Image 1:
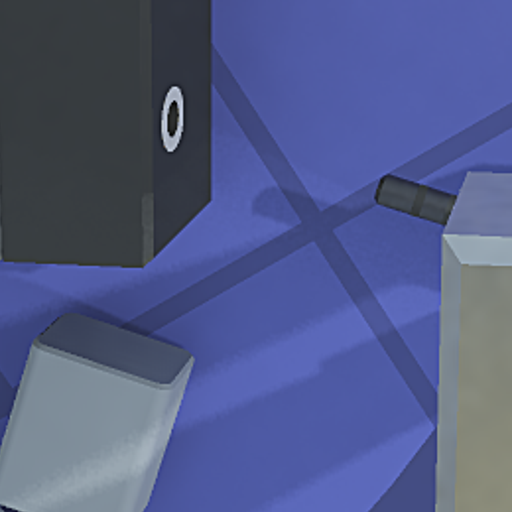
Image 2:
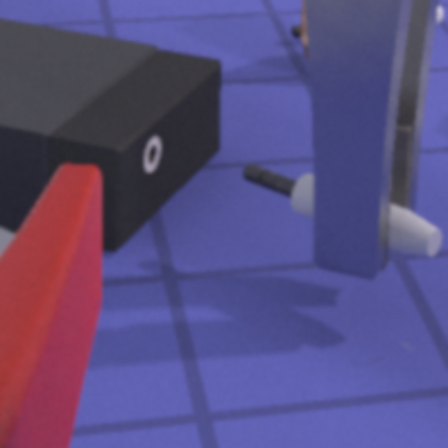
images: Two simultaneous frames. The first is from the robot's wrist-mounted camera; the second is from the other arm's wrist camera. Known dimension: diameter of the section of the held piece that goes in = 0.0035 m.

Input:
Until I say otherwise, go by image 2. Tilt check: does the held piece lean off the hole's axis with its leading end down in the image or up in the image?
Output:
up
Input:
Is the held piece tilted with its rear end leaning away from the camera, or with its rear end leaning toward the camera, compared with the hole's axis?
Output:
toward
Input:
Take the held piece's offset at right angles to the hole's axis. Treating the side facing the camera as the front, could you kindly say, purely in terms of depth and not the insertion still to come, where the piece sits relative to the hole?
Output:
In front of it
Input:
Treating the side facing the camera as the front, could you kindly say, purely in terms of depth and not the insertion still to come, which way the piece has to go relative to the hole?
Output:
Toward the back
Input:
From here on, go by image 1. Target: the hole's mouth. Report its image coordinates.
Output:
[172, 118]
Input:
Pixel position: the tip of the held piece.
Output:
[378, 187]
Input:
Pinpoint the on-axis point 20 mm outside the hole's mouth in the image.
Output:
[354, 127]
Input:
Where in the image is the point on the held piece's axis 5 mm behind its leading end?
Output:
[422, 201]
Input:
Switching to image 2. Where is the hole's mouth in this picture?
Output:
[152, 154]
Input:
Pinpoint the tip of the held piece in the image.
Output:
[246, 171]
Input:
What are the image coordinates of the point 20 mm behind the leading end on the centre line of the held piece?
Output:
[328, 202]
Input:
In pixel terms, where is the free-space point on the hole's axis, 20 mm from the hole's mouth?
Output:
[242, 172]
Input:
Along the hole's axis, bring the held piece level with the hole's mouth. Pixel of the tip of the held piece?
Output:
[139, 150]
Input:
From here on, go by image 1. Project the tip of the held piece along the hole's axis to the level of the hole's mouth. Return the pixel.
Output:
[162, 177]
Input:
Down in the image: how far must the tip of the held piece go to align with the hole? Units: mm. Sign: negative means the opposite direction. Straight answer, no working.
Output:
-6
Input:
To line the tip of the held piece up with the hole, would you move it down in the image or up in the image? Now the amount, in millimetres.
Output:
6 mm up
